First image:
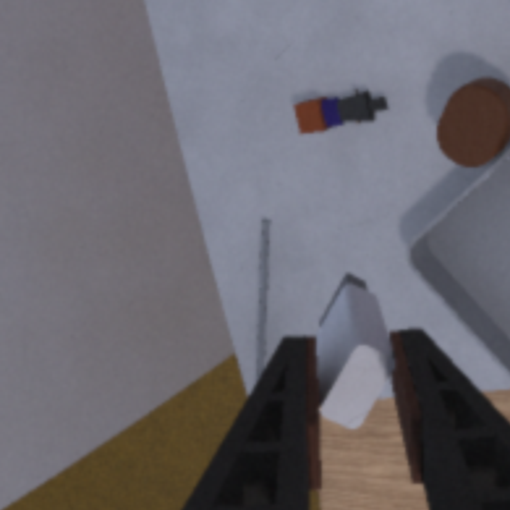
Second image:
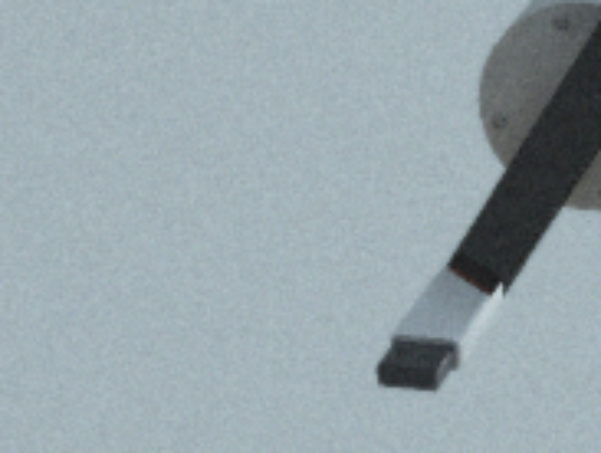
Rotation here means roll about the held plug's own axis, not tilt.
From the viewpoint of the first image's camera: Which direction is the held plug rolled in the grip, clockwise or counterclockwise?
clockwise
